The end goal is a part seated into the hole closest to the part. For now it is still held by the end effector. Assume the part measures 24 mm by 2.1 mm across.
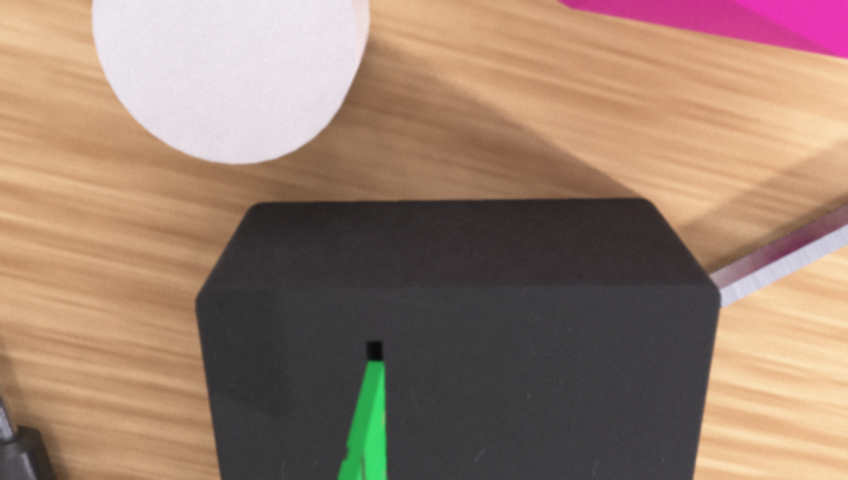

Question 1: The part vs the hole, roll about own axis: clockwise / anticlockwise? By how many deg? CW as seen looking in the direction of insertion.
clockwise, 0.9 degrees
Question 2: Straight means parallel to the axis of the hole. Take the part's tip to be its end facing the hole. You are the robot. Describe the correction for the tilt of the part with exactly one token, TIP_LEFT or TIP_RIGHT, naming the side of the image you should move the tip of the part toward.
TIP_LEFT
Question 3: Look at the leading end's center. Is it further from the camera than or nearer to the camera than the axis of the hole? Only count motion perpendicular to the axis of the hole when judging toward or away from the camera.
nearer
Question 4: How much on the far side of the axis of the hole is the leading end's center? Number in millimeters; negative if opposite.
-1.7
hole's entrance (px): [377, 409]
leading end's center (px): [378, 432]
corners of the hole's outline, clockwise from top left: [365, 341], [382, 341], [387, 472], [372, 472]
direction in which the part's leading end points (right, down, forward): [0.07, -0.40, 0.91]
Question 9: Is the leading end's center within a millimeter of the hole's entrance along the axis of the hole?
no
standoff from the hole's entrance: 7.7 mm
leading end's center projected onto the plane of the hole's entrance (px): [381, 400]
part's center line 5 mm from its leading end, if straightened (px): [376, 454]
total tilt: 4.1 degrees
